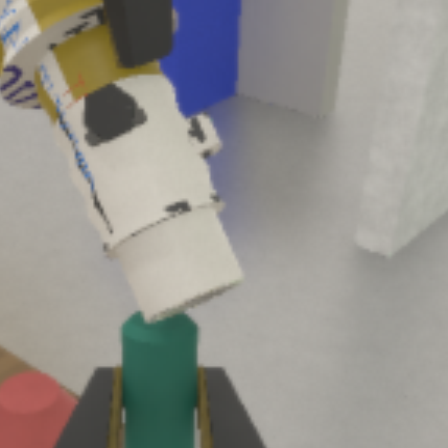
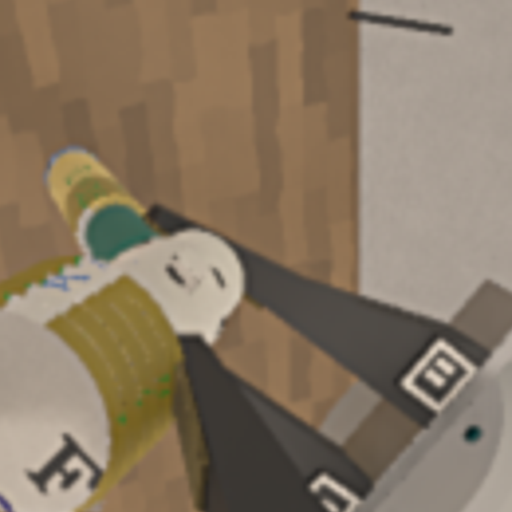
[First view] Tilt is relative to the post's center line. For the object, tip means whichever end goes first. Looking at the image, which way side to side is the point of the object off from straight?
Right

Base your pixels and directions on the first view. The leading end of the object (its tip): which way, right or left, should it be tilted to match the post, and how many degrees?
Left, 23.9°

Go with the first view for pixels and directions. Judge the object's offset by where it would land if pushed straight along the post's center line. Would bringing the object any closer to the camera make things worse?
Yes

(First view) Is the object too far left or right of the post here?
right

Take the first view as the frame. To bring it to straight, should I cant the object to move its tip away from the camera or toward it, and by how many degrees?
Tip away from the camera, 27.5°
